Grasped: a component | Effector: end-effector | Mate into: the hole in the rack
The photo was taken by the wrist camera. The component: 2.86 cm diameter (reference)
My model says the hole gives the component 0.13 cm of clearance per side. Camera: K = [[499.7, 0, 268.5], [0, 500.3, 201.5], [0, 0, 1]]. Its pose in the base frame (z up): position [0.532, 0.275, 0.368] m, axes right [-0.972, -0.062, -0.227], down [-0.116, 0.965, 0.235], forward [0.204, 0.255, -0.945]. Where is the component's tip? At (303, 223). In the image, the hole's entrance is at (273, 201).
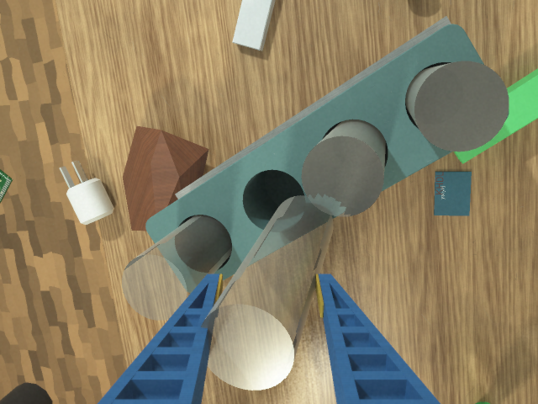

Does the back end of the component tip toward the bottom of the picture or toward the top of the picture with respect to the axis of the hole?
down
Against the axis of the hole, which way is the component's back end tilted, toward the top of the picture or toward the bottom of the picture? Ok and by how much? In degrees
down, 4.5°
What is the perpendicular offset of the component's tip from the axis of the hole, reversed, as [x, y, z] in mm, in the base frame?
[15.7, -8.4, 0.0]
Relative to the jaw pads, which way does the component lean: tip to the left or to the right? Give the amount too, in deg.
right, 13.1°
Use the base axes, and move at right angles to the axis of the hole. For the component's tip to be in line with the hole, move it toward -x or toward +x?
+x
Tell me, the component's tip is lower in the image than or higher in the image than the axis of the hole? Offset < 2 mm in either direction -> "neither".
lower
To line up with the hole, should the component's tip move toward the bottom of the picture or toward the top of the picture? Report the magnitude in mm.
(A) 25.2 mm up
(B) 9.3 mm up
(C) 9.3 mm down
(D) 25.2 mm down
B
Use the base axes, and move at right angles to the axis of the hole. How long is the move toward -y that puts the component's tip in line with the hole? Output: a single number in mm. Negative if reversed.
8.4
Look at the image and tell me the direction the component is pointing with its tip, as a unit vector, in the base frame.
[0.00, -0.08, -1.00]
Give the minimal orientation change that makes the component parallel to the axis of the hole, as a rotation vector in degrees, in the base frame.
[4, 0, 0]
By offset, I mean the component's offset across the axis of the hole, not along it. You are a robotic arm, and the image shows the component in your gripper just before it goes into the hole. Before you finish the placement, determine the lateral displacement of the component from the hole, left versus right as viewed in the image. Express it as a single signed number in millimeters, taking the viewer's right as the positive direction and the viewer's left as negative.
+15.2 mm
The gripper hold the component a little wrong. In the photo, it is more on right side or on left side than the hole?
Right side
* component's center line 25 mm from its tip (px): (294, 243)
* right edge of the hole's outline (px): (305, 203)
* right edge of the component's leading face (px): (330, 225)
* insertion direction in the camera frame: [0.23, -0.24, 0.95]
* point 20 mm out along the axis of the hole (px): (263, 212)
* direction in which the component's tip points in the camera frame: [0.23, -0.31, 0.92]
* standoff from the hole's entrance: 2.3 mm
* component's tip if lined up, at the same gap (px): (272, 202)
